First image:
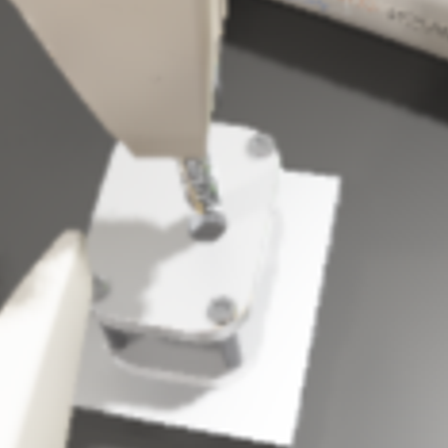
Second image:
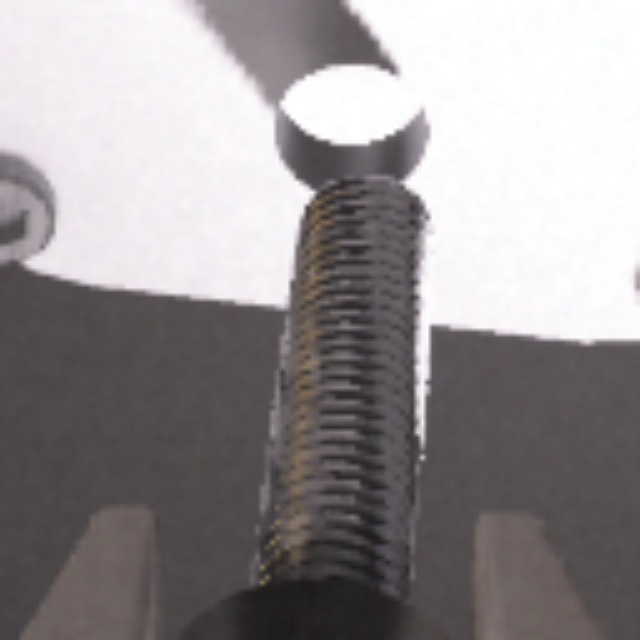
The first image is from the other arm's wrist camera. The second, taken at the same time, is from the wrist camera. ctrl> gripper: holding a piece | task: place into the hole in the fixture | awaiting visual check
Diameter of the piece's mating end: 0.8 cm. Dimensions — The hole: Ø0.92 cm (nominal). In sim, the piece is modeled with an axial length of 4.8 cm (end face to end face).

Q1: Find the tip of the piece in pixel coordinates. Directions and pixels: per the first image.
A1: (204,199)
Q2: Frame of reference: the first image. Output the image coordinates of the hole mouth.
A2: (207,225)
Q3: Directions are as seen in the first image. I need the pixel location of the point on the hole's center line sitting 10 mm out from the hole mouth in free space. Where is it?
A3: (202,202)
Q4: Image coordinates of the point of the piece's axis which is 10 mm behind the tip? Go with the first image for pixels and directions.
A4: (199,177)
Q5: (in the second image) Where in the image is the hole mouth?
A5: (351,133)
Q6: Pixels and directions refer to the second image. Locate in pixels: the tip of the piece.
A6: (367,229)
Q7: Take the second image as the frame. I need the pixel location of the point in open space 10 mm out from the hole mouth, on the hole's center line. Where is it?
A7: (352,226)
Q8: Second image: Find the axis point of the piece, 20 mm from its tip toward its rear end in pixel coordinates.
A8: (346,441)
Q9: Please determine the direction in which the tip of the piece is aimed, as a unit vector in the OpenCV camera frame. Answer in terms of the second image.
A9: [0.07, -0.63, 0.77]
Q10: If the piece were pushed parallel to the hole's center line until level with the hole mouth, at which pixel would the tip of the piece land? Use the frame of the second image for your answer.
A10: (366,139)
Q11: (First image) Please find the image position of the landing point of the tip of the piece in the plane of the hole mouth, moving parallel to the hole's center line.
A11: (209,221)
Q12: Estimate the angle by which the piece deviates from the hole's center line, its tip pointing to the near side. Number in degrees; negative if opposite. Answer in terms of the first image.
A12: -3.4
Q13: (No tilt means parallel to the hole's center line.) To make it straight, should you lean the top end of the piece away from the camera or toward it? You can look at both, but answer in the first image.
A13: away
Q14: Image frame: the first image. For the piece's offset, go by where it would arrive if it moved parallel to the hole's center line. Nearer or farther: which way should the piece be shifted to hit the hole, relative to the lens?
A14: Nearer
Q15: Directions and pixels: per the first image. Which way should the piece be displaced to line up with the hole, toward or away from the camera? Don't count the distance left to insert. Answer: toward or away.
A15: toward
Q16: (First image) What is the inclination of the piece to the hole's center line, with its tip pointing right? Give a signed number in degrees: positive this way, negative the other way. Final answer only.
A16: 0.9
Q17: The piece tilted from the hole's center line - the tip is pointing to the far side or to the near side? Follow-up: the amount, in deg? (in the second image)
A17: 0.0°
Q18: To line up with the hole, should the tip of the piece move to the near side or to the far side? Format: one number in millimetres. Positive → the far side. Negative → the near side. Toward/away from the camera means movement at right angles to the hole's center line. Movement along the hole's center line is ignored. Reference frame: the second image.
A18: 0
